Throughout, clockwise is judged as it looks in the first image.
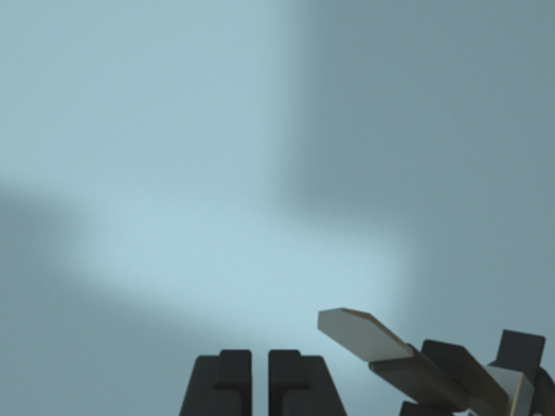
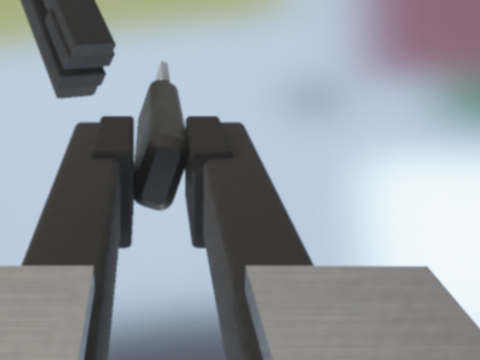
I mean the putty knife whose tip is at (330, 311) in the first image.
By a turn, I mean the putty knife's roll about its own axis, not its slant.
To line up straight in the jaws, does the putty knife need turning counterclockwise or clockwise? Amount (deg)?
Clockwise, 18°

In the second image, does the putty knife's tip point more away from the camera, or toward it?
Away
